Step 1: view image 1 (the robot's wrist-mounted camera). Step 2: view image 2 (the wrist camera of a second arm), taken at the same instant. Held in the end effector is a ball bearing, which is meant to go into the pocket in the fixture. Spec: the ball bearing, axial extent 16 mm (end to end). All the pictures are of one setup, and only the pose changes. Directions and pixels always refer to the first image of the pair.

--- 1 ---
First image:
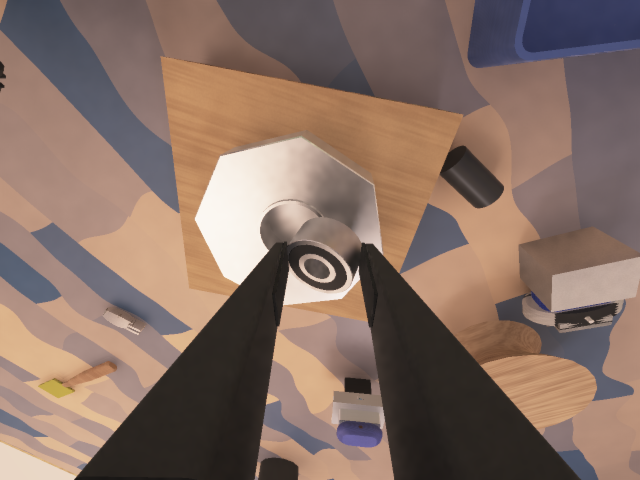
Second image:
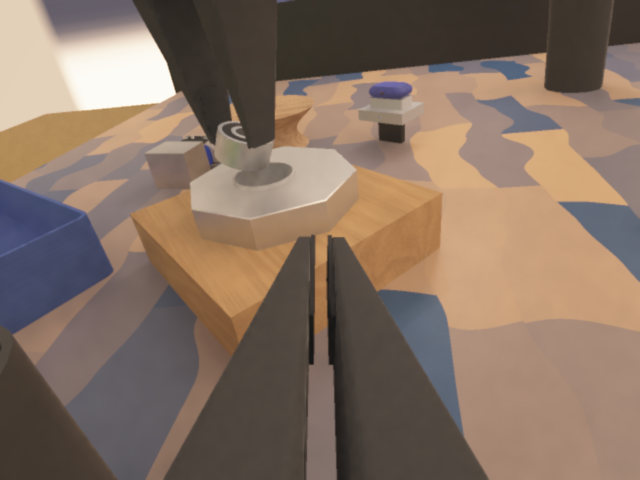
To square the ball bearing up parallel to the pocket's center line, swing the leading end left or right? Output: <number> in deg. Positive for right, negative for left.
-15

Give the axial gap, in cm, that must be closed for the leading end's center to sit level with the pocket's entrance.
0.62 cm

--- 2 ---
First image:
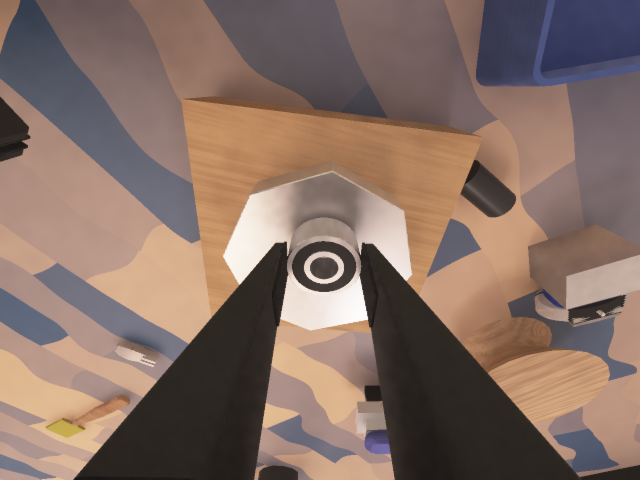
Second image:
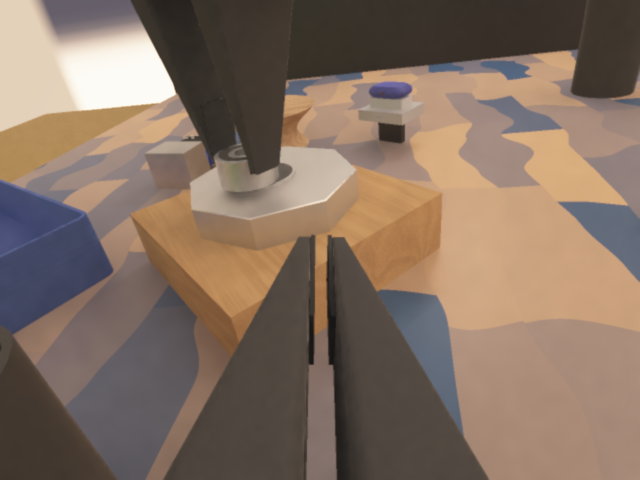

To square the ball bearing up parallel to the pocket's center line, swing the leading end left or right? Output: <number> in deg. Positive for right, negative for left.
0

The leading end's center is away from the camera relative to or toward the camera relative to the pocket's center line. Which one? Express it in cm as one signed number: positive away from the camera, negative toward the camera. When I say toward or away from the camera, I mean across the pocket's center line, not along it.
-1.00

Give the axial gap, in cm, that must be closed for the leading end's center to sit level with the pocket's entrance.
0.06 cm

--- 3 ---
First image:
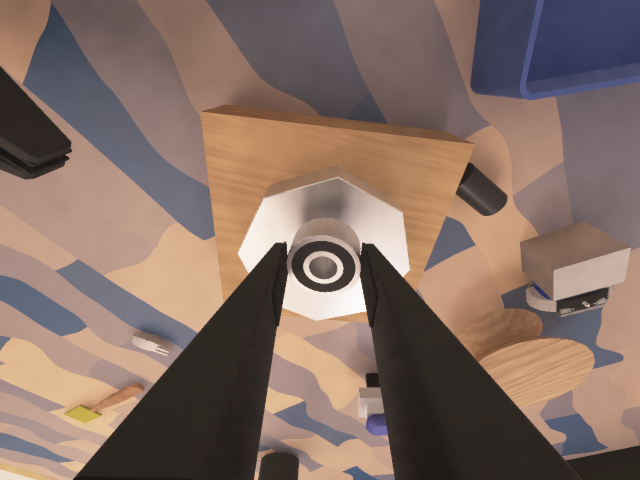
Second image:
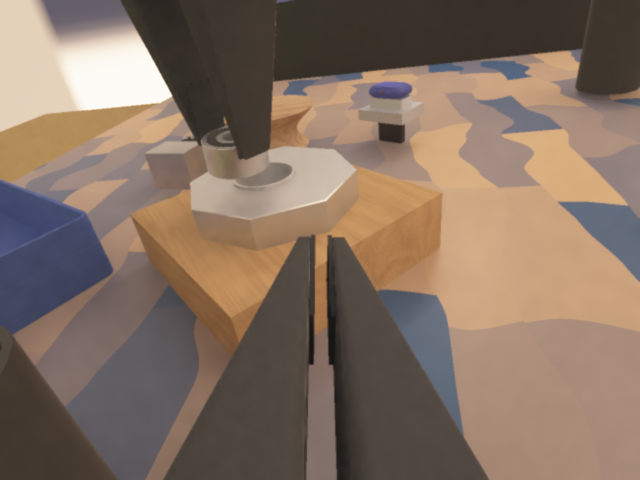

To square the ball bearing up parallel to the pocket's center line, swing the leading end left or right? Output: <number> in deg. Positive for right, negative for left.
-5

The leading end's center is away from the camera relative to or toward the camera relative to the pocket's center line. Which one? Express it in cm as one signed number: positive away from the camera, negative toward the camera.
-1.62

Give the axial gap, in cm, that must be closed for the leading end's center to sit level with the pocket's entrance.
1.20 cm

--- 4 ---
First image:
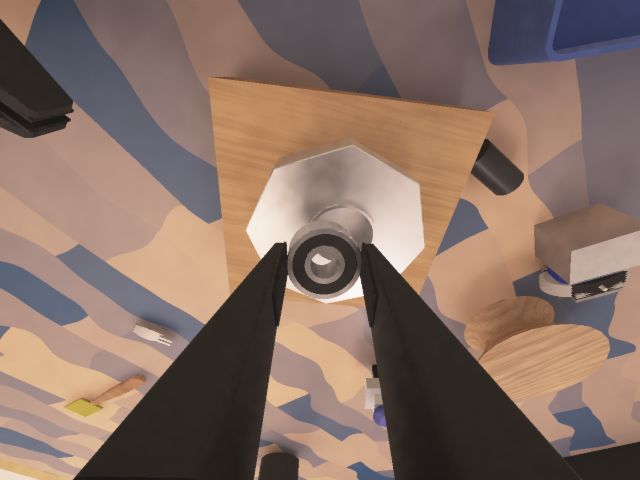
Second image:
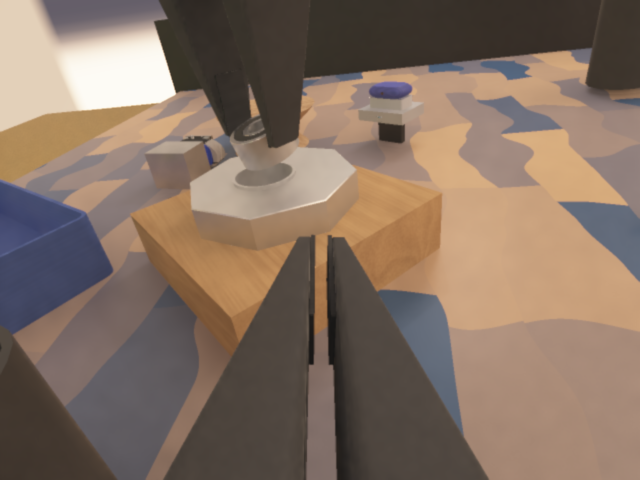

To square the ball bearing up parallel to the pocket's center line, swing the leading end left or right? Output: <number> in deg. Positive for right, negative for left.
5

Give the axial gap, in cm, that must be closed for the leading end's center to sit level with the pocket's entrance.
1.46 cm
